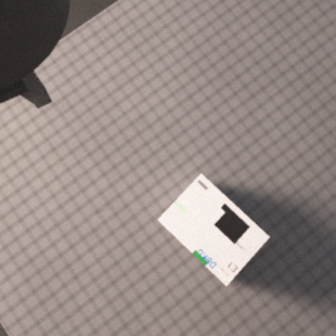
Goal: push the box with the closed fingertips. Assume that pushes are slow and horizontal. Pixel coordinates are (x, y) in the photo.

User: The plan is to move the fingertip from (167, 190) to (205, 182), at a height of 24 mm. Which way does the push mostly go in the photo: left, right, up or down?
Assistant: right

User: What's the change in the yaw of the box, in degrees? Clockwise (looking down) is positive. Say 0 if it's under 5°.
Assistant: 25
